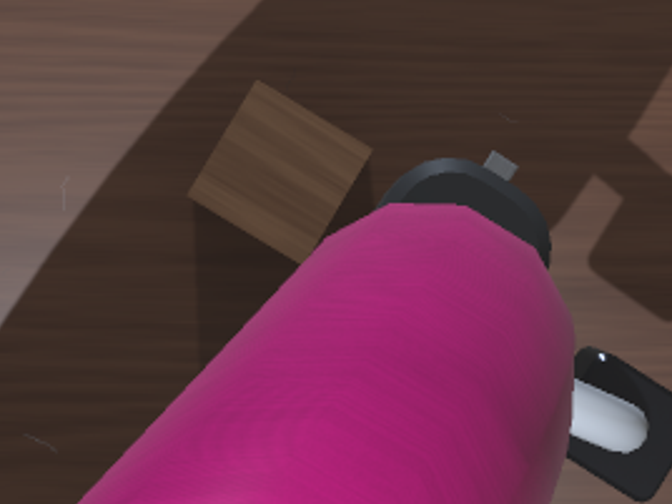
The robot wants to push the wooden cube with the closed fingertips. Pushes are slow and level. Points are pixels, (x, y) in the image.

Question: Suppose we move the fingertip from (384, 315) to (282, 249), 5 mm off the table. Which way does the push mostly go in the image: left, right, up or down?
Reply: left

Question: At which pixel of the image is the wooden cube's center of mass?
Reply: (280, 175)

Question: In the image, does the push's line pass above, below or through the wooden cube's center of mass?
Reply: Below it

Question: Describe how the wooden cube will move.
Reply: It slides, and turns clockwise by about 15° (seen from above).
